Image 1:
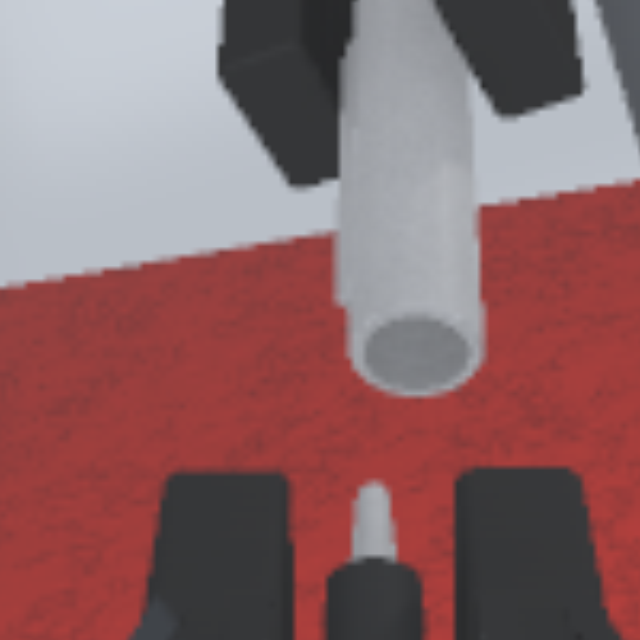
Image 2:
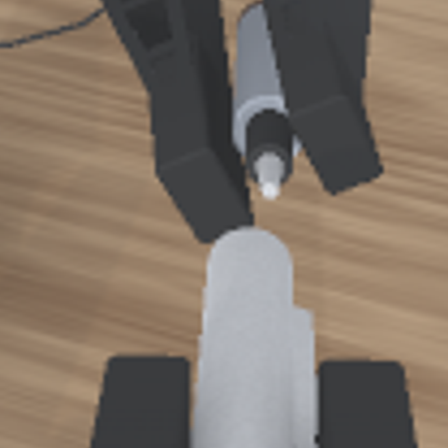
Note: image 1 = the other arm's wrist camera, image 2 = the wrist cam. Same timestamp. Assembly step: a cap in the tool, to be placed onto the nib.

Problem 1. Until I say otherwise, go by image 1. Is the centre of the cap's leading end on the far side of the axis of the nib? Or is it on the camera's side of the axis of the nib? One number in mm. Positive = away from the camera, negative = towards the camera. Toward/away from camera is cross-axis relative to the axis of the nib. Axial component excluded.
+2
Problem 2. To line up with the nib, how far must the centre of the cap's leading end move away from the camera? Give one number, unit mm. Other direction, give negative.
-2
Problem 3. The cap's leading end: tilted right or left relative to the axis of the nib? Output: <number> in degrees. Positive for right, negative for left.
-1
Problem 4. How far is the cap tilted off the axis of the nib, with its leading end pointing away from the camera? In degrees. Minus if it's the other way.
-1
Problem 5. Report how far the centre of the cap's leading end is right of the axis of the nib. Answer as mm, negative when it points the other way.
+4
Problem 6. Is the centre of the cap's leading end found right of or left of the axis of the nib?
right
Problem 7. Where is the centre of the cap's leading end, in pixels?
[416, 353]
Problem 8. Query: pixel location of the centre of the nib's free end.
[372, 493]
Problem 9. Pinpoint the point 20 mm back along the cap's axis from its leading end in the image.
[413, 181]
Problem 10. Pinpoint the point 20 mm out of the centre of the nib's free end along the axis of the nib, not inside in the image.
[370, 291]
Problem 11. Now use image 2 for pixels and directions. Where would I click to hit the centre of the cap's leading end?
[249, 264]
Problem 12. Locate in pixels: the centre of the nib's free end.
[269, 190]
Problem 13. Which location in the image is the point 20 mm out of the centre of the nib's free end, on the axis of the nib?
[270, 263]
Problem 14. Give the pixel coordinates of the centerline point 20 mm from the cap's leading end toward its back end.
[246, 355]
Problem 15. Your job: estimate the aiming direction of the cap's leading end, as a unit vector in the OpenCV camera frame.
[0.04, -0.31, 0.95]
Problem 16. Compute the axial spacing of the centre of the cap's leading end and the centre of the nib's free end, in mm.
15
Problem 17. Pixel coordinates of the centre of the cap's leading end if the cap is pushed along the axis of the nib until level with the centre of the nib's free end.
[251, 211]
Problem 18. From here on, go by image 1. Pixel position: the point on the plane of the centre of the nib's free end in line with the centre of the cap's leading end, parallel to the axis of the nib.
[421, 508]
